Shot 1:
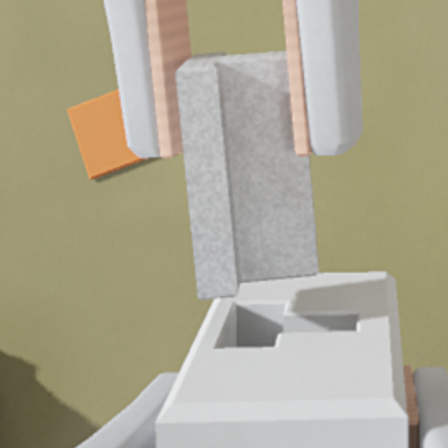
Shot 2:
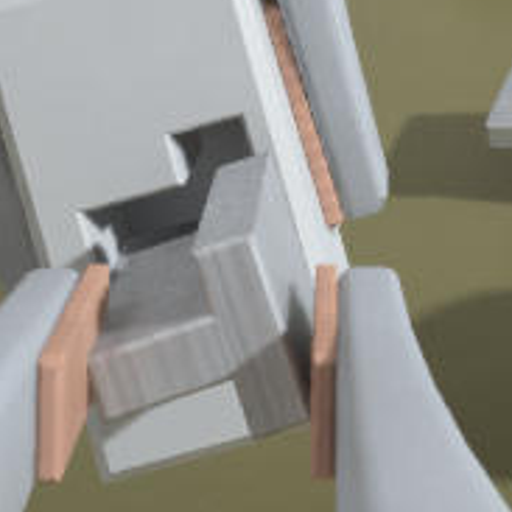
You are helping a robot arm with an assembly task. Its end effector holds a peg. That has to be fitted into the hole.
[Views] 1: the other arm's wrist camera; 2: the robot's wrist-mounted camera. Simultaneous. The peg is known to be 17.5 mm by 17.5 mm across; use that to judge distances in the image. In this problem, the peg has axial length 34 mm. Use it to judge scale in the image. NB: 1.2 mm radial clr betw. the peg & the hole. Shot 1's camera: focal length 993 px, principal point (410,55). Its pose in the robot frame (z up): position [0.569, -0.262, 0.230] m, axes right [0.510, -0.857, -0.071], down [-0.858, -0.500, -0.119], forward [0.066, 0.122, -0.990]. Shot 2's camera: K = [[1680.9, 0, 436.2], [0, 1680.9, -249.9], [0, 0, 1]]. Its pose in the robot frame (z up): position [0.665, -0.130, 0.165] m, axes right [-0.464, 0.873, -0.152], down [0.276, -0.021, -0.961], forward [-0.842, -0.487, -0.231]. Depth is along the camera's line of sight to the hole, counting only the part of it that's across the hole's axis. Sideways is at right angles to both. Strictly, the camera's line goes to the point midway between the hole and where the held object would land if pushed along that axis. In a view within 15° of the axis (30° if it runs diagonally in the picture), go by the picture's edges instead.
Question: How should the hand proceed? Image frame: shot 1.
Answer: Tilt the peg's tail end 3.9° to the right and 2.2° further from the camera, pivoting on its leading end. Twist it 2.7° clockwise, as seen from its tail end. Shift the peg 4.5 mm to the right and 2.6 mm nearer to the camera. Then slide it straight in.
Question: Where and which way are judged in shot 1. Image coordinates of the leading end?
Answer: (262,275)
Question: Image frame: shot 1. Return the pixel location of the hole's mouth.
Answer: (292,321)
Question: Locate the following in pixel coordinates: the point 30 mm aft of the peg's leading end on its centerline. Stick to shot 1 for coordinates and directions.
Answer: (244,85)
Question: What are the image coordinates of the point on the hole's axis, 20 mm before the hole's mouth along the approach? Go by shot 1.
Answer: (290,193)
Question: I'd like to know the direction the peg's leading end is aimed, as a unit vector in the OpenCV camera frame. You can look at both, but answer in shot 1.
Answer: [0.07, 0.99, 0.13]
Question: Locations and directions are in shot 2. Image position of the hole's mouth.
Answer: (178,227)
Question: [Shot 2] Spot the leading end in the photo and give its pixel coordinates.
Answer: (216,253)
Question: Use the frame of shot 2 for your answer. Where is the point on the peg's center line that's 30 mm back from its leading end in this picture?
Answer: (193,343)
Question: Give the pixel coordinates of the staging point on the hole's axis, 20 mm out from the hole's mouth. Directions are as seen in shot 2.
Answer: (149,290)
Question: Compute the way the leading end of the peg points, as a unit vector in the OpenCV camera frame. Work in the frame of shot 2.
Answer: [-0.06, 0.03, 1.00]
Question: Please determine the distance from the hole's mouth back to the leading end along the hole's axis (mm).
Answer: 6.7 mm
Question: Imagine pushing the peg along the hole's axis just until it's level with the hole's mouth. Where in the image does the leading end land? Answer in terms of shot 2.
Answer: (224,233)
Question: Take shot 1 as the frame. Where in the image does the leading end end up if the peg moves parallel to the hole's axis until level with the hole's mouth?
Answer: (263,317)
